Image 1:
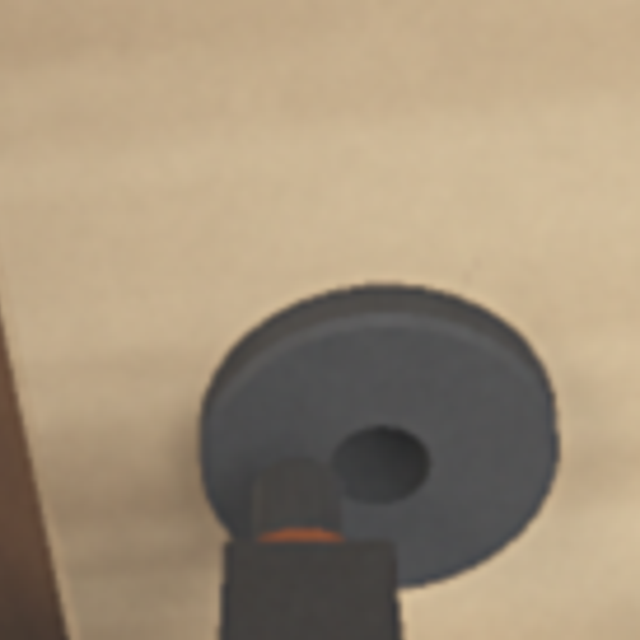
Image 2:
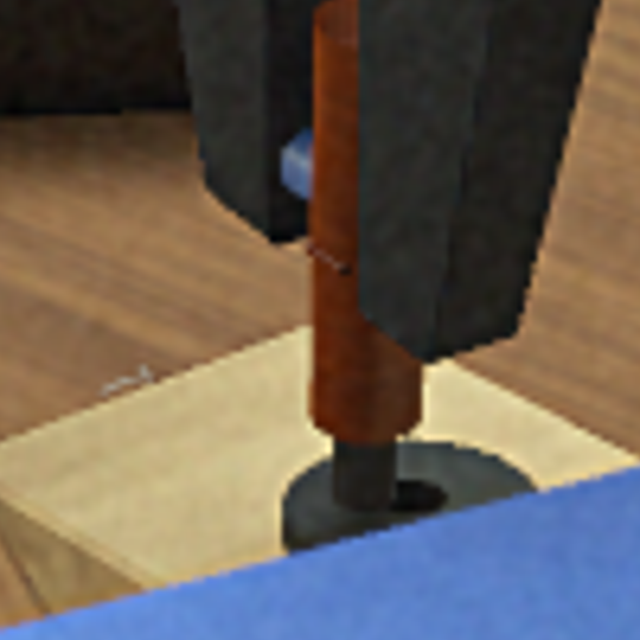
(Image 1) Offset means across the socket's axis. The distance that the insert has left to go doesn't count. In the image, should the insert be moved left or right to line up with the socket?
Right

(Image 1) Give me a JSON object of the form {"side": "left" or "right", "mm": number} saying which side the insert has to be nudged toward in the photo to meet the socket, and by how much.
{"side": "right", "mm": 4}

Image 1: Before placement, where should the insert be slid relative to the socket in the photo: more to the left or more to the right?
It should be slid more to the right.
